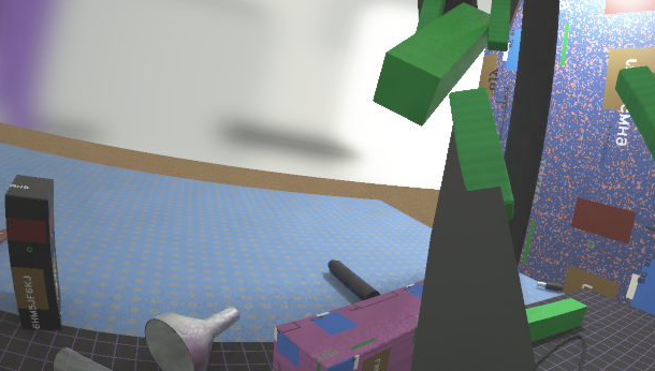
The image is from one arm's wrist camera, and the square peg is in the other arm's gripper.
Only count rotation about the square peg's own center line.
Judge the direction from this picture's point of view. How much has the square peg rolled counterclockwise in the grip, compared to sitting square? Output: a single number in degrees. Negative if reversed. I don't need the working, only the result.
-20
